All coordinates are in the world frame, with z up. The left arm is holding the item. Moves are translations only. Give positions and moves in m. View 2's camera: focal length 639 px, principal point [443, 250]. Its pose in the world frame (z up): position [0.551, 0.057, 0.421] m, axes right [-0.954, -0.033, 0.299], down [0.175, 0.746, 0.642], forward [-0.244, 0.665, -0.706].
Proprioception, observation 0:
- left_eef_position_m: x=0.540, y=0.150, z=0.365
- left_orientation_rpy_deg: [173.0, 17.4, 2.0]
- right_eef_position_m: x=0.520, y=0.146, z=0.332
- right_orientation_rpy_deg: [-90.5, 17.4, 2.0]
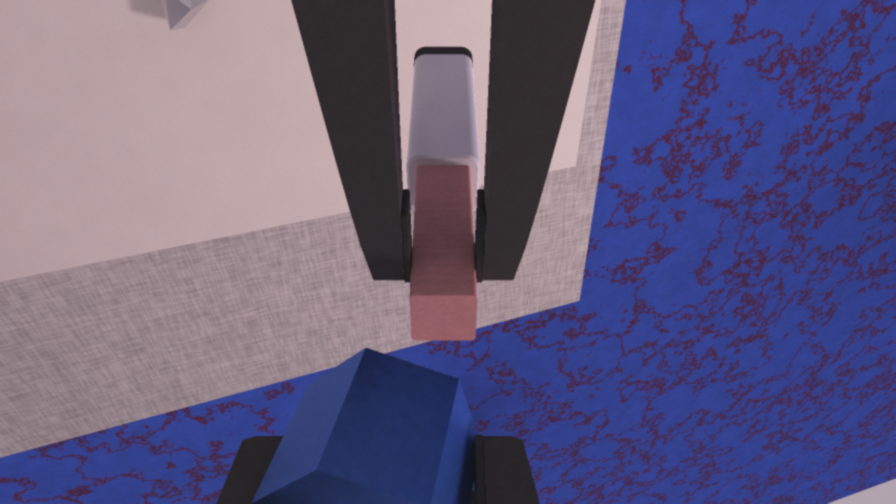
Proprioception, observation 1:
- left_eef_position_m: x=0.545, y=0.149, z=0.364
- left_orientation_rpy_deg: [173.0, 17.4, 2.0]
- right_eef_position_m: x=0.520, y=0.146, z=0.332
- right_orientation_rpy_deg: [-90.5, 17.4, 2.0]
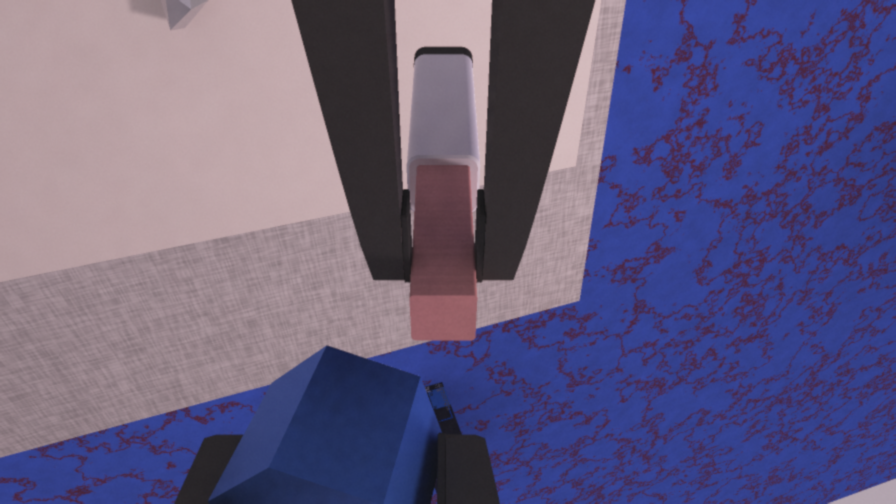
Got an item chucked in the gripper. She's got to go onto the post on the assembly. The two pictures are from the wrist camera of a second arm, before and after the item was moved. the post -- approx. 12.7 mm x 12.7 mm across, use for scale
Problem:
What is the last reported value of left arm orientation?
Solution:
[173.0, 17.4, 2.0]

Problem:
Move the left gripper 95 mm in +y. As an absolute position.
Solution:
x=0.545, y=0.244, z=0.364
